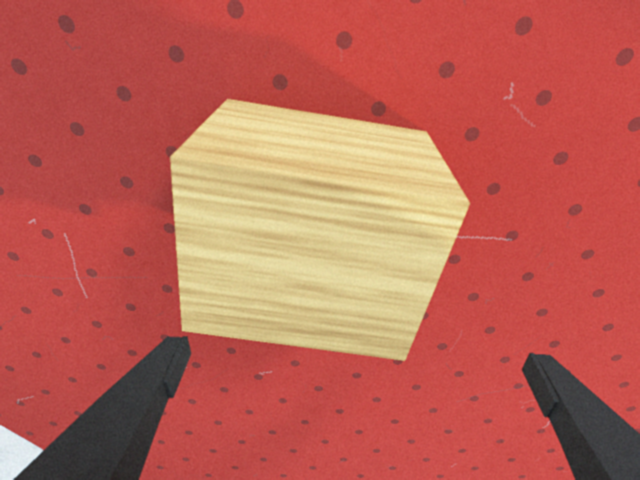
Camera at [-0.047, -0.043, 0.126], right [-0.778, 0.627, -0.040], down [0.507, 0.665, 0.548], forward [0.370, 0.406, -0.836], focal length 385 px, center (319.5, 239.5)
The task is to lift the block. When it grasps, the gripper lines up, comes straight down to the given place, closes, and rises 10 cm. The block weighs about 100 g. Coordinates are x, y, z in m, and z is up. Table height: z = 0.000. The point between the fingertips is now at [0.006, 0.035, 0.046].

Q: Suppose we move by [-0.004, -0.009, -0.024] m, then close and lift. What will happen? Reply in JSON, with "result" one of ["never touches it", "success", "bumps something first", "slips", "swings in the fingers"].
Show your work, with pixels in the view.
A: Open fingertips: [199, 273] and [496, 286]
Their height above the table: 0.023 m
Way in: clear.
The fingers overlap it by 0.028 m from their tips.
Width at the pads: 0.064 m
Once gripped, the pads press on it head-on.
Weight: about 100 g
Center of mass: [312, 224], 0.025 m horizontally from the middle of where it's gripped
The pads can hold that.
Answer: {"result": "success"}

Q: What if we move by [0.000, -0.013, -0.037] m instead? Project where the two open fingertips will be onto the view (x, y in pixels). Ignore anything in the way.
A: [195, 248] and [469, 259]
